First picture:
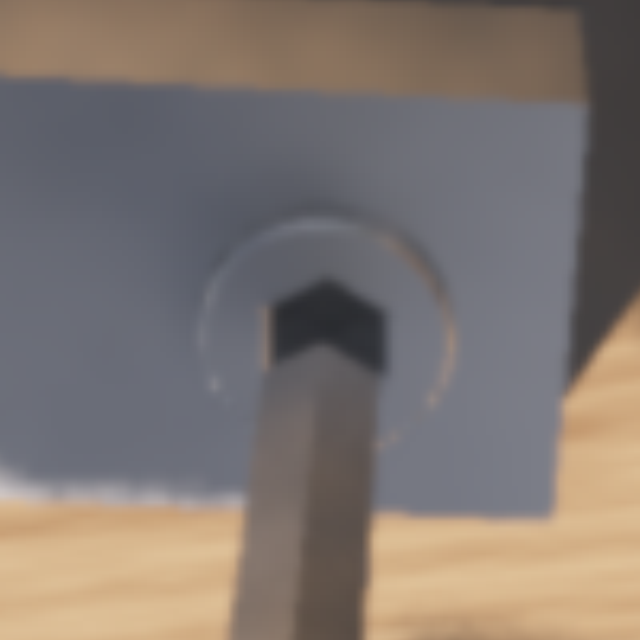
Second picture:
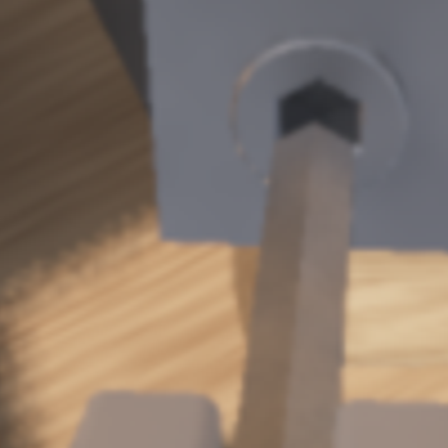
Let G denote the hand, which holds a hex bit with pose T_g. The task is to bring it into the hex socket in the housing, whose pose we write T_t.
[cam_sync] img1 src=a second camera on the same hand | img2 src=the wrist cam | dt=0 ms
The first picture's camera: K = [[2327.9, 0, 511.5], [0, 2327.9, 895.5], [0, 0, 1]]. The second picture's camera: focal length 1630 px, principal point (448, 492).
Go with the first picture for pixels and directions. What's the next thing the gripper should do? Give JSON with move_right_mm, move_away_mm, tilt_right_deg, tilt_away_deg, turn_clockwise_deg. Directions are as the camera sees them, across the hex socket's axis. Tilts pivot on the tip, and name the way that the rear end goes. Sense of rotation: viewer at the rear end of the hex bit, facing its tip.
{"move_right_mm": -0.1, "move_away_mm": -0.1, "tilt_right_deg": 0, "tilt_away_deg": 0, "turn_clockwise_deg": 0}
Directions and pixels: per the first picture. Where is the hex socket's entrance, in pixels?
(326, 343)
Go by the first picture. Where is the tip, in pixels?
(321, 399)
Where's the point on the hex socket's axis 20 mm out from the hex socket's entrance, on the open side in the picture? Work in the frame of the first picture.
(310, 506)
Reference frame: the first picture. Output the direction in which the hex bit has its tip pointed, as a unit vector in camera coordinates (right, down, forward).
[-0.02, -0.65, 0.76]
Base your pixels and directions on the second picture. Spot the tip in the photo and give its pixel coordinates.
(314, 162)
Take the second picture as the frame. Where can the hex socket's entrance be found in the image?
(318, 124)
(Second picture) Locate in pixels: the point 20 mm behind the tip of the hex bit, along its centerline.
(302, 286)
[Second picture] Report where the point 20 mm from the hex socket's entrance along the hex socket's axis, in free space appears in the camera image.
(308, 239)
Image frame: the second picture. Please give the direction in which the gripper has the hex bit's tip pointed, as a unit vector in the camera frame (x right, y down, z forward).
[-0.02, -0.65, 0.76]
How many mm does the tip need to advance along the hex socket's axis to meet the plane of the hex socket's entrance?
7.2 mm
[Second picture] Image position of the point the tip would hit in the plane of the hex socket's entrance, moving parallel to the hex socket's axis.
(318, 123)
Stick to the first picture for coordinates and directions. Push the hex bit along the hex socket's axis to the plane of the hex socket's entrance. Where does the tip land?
(327, 345)
